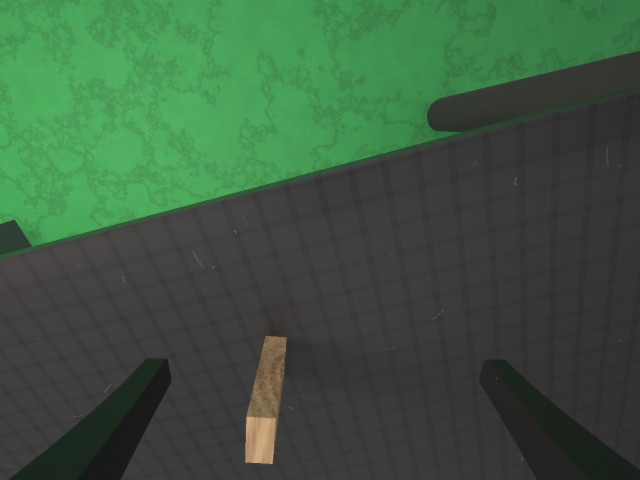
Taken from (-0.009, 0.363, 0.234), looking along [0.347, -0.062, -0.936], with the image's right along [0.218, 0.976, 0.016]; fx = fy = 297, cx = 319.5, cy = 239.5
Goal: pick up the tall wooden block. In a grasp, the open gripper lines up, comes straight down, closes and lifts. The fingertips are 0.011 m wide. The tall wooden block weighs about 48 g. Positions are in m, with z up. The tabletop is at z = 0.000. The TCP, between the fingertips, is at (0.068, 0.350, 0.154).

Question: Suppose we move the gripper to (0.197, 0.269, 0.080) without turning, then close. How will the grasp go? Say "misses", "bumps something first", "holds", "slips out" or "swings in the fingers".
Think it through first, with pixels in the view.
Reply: Open fingertips: (181, 445) and (326, 444)
Their height above the table: 0.080 m
Way in: clear.
The fingers overlap it by 0.005 m from their tips.
Width at the pads: 0.020 m
Once gripped, the pads press on it about 5° from head-on.
Weight: about 48 g
Center of mass: (268, 391), 0.012 m horizontally from the middle of where it's gripped
The pads can hold that.
Answer: holds

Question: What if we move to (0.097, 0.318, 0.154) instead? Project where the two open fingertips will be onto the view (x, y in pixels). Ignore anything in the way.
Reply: (121, 441) and (401, 440)

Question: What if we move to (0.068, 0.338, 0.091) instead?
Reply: (202, 285) and (400, 286)

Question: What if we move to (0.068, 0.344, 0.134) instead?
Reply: (178, 333) and (441, 334)

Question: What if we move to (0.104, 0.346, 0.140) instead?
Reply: (209, 411) and (459, 410)

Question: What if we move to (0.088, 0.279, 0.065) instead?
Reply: (142, 309) and (305, 310)

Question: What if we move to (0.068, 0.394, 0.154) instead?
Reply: (295, 344) and (612, 345)

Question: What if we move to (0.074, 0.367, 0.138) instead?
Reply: (236, 341) and (505, 342)

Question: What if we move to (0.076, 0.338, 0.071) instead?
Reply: (218, 280) and (392, 282)
